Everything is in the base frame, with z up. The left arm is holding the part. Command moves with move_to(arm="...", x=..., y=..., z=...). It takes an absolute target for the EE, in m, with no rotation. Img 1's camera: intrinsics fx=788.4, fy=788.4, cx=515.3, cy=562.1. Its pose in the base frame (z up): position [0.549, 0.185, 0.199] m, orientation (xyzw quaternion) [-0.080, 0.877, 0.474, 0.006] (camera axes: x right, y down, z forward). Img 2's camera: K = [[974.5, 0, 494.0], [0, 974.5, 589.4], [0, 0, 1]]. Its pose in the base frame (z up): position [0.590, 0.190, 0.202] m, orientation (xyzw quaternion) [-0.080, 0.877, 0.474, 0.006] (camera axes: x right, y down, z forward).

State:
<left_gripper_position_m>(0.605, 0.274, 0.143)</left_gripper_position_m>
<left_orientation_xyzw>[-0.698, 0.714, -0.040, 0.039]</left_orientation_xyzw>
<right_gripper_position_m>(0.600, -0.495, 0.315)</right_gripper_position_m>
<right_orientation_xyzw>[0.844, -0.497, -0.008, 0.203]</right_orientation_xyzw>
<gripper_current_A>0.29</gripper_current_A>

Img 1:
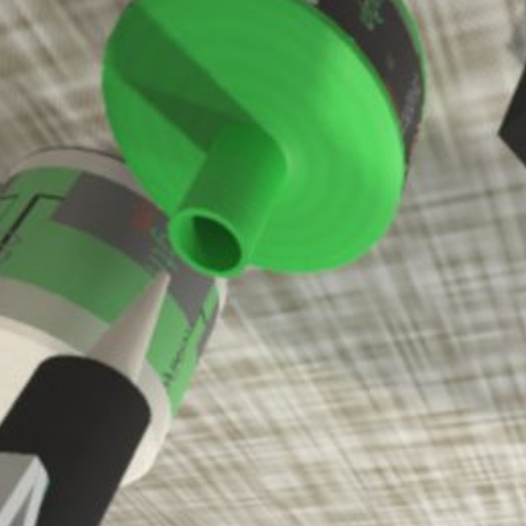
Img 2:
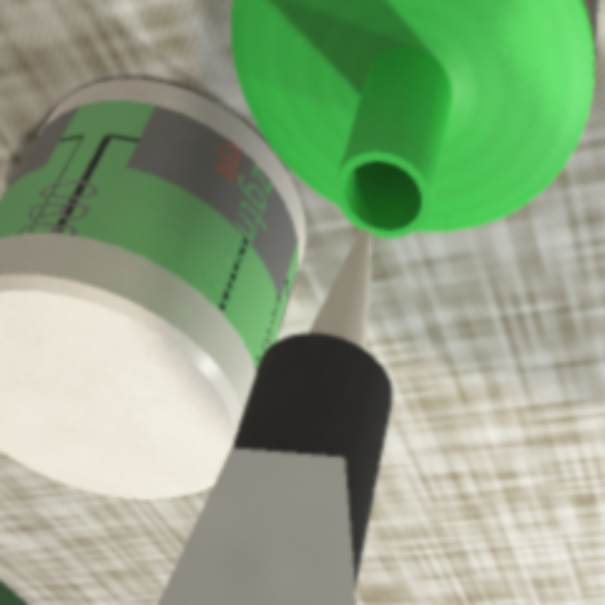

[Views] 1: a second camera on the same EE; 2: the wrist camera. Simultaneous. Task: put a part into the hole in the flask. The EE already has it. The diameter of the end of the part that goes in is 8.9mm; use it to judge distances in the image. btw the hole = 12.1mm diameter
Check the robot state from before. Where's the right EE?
(0.600, -0.495, 0.315)

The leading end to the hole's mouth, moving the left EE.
move_to(arm="left", x=0.605, y=0.283, z=0.122)

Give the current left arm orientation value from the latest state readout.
[-0.698, 0.714, -0.040, 0.039]

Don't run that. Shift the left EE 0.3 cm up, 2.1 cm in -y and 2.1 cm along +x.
move_to(arm="left", x=0.626, y=0.253, z=0.146)
